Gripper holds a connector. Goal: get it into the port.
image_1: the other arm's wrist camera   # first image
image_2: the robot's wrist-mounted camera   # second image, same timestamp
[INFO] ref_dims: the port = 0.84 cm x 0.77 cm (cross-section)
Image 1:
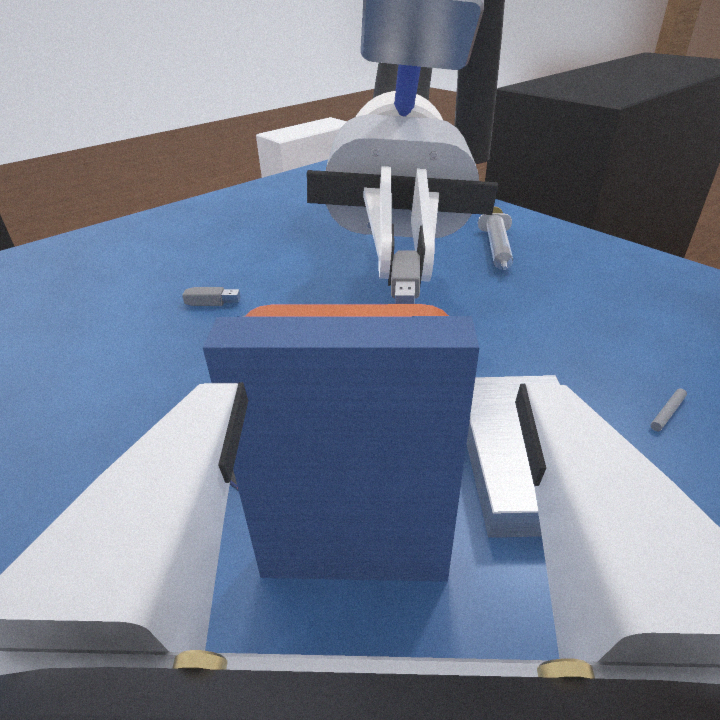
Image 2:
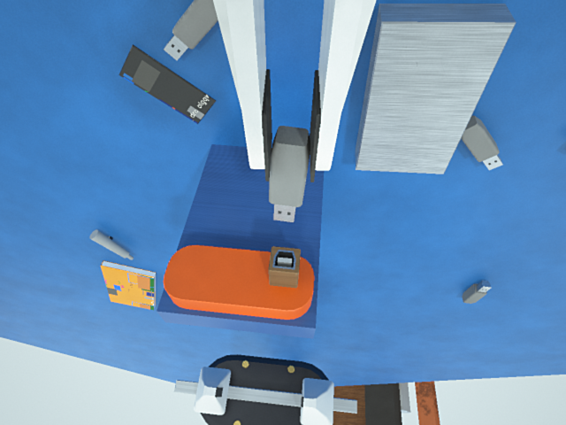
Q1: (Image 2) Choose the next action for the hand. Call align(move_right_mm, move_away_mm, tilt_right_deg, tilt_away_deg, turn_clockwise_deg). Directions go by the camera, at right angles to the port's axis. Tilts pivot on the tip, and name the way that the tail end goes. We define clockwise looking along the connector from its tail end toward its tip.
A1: align(0.1, -6.4, -3, 0, -1)
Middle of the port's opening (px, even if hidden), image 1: (409, 324)
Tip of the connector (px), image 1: (404, 302)
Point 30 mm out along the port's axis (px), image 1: (406, 284)
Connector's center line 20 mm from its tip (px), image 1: (405, 279)
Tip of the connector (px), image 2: (284, 214)
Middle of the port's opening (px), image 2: (284, 259)
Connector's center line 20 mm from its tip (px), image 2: (287, 181)
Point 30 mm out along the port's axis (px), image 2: (285, 221)
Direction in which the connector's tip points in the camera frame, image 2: [-0.05, 0.59, 0.81]
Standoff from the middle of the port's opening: 26 mm
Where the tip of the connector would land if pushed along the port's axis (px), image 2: (284, 246)
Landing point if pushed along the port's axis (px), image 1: (407, 338)
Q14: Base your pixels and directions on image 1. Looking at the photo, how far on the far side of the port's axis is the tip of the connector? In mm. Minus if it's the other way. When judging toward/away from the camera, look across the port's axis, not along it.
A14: +6
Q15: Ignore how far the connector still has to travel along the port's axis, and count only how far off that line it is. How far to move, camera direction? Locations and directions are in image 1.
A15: 6 mm toward the camera.
